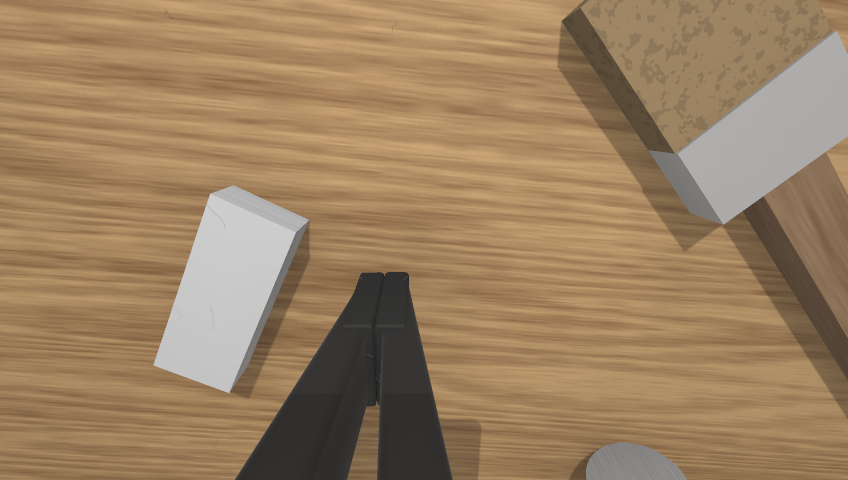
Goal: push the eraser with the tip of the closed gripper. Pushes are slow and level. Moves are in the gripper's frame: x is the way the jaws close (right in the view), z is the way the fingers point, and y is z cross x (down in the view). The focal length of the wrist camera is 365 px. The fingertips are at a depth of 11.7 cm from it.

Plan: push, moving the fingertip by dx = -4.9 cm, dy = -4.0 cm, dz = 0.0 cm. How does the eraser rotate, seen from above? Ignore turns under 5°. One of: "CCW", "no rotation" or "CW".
CCW
